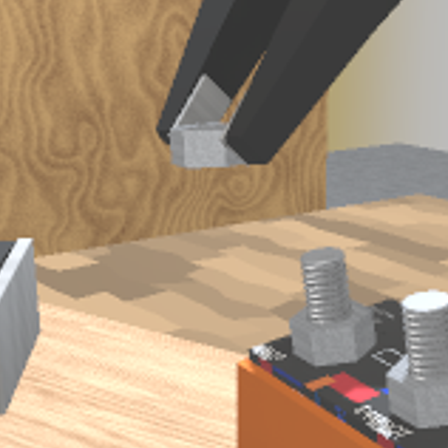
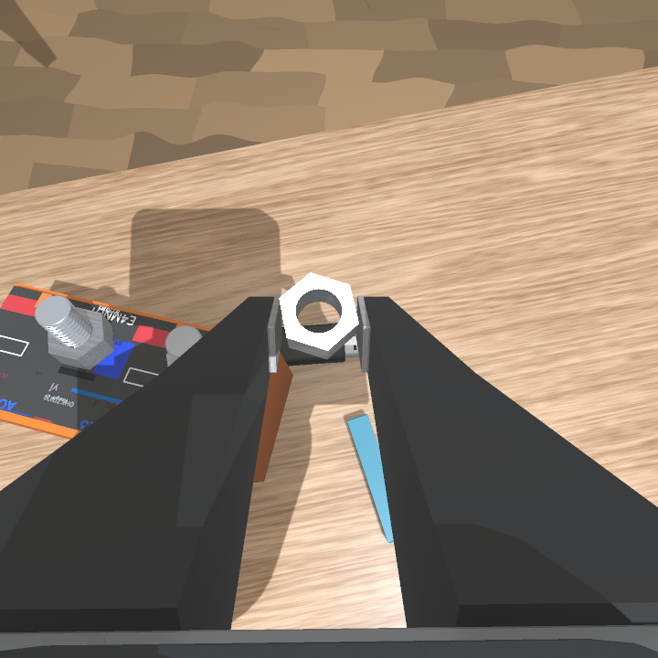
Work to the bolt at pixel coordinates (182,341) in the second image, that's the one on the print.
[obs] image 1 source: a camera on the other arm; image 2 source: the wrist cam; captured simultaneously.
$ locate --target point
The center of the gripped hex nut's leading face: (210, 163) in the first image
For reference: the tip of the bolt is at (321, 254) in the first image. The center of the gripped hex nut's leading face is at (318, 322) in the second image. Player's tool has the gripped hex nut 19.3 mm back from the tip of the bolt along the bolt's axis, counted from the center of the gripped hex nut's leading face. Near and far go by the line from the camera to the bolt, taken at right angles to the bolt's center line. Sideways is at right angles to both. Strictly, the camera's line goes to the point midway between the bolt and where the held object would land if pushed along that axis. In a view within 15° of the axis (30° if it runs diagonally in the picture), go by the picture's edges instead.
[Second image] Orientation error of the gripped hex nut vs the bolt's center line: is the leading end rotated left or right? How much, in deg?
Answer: Right, 2 deg

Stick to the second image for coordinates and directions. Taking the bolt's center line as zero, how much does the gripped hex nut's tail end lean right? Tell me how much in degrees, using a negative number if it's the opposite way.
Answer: -2

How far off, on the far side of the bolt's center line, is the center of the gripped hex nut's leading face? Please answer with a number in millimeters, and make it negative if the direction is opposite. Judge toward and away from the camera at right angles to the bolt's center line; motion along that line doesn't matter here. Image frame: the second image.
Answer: -18

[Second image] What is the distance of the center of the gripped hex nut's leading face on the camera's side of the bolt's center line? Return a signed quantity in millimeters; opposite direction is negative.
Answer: 18

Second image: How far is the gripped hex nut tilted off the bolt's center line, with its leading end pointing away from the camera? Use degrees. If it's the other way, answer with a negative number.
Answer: 10

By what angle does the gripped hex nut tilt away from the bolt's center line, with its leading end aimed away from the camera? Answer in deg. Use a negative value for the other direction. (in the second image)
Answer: 10

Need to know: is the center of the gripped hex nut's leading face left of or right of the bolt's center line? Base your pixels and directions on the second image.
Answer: Right

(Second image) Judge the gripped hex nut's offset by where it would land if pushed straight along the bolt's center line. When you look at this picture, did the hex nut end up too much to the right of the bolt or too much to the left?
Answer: right
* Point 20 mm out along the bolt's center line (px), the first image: (311, 180)
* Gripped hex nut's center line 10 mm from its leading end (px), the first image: (208, 127)
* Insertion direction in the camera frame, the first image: [0.14, 0.92, 0.38]
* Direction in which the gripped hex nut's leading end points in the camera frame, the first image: [0.03, 0.97, 0.25]
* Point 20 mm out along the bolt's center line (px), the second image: (164, 311)
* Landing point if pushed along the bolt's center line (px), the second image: (320, 350)
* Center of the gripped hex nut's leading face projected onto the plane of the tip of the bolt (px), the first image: (221, 228)

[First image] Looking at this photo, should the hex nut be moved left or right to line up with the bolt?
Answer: It should be moved right.

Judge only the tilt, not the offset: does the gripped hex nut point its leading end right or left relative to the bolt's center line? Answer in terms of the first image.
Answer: Left

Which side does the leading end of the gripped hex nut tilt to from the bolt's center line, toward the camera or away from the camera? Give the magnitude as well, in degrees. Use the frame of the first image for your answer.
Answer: Toward, 7 deg
